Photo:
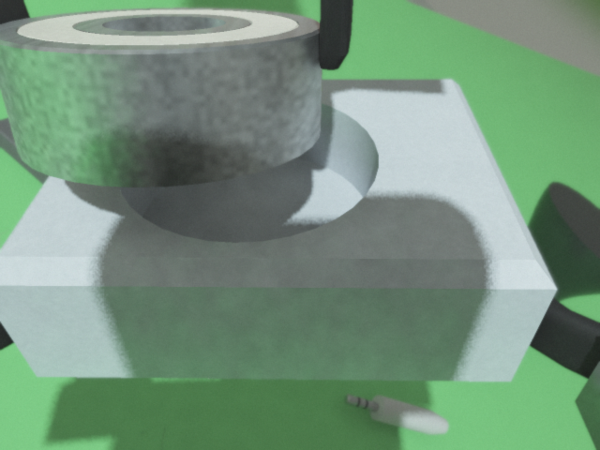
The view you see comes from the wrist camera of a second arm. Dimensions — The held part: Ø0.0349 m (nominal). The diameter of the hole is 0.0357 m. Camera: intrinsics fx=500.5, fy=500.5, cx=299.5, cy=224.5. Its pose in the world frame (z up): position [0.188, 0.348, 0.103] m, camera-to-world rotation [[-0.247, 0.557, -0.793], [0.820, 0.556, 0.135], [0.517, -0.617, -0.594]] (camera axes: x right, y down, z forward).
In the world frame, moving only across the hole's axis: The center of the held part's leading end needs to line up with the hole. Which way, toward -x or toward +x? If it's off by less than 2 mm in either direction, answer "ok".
-x

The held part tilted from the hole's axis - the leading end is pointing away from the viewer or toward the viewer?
toward

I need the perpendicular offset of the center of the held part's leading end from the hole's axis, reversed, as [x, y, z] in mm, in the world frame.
[-6.9, 5.0, 4.0]

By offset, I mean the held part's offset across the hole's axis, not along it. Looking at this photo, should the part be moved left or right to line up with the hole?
It should be moved right.

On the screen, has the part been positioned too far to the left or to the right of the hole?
It has been positioned too far to the left.

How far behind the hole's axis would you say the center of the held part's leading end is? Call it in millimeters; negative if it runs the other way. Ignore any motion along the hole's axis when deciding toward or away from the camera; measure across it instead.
-3.5

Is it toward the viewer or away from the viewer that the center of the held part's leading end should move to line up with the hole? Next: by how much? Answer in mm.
3.5 mm away

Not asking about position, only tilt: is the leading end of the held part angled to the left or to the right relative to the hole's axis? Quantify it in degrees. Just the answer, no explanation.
3.6 degrees left

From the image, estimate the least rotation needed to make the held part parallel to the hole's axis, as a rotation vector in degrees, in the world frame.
[-2, 11, 7]

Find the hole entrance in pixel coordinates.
(249, 154)

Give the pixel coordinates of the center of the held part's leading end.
(177, 128)

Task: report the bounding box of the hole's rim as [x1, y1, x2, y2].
[118, 94, 378, 241]

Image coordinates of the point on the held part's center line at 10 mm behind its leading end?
(167, 41)

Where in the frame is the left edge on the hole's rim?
(118, 169)

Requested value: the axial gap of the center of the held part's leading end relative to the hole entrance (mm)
7.2

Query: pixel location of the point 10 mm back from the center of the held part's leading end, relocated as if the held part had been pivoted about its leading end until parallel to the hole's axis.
(161, 47)

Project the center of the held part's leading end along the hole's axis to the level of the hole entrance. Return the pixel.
(186, 176)
